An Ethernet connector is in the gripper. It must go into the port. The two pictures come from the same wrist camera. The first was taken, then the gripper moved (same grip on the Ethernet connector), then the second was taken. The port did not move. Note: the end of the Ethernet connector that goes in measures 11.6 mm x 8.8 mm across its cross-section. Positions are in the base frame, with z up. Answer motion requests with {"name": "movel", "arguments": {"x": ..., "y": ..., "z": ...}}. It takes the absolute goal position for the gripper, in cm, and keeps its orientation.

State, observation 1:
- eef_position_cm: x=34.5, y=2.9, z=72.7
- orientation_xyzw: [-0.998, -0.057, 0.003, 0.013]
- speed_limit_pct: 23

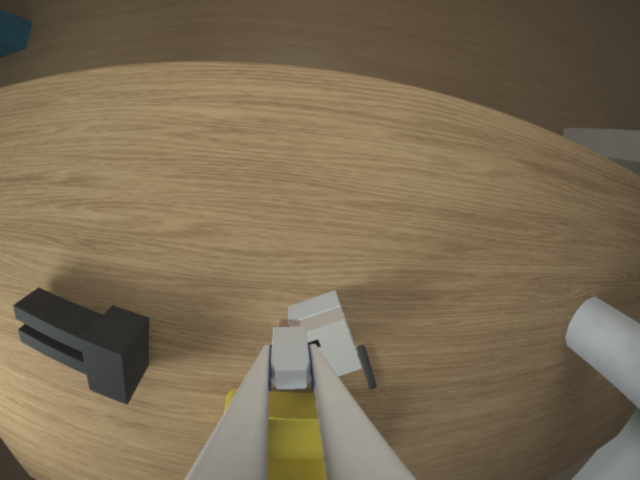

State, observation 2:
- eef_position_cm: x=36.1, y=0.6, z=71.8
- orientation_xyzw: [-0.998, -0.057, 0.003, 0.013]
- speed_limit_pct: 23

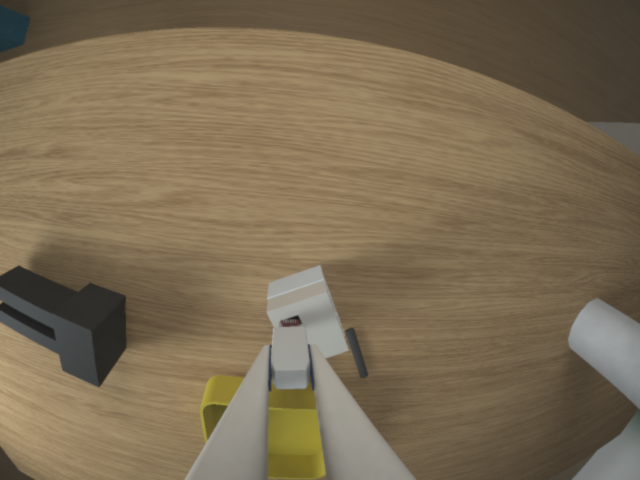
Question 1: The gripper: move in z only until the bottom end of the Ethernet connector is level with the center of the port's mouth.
{"name": "movel", "arguments": {"x": 36.1, "y": 0.6, "z": 71.6}}
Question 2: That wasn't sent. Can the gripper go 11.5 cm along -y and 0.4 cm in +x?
{"name": "movel", "arguments": {"x": 36.5, "y": -10.9, "z": 71.8}}
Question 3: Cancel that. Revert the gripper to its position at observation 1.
{"name": "movel", "arguments": {"x": 34.5, "y": 2.9, "z": 72.7}}
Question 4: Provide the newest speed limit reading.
23%
